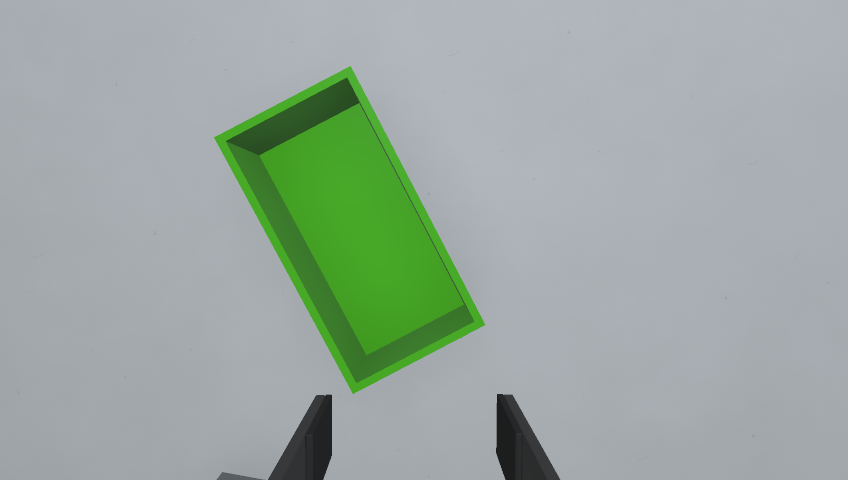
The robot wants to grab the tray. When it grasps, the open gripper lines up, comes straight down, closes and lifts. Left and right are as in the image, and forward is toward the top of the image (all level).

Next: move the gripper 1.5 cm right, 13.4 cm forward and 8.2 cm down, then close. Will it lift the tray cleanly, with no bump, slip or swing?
No.

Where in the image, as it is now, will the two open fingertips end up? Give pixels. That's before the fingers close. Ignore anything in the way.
(385, 120) and (496, 121)

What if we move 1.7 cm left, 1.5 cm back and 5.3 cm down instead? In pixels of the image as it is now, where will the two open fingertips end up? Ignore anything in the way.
(319, 404) and (443, 404)

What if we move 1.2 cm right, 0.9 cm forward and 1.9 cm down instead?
(369, 382) and (516, 382)
